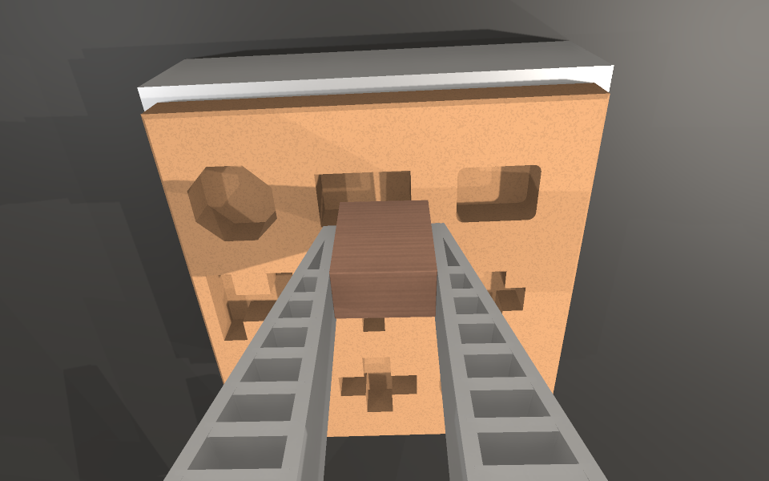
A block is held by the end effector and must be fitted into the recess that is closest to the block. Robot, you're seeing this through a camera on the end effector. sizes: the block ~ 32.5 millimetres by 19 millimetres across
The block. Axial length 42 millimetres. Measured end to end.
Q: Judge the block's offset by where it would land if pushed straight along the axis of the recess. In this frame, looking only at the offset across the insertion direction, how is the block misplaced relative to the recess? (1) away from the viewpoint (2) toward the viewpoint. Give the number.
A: 1

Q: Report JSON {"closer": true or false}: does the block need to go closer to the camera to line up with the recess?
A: {"closer": true}

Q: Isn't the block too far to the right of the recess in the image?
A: Yes

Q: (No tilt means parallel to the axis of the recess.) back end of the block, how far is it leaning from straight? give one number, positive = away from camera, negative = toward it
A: +4.0°

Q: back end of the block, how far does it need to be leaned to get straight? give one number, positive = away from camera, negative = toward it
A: -4.0°

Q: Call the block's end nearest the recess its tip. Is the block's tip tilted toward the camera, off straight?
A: Yes.
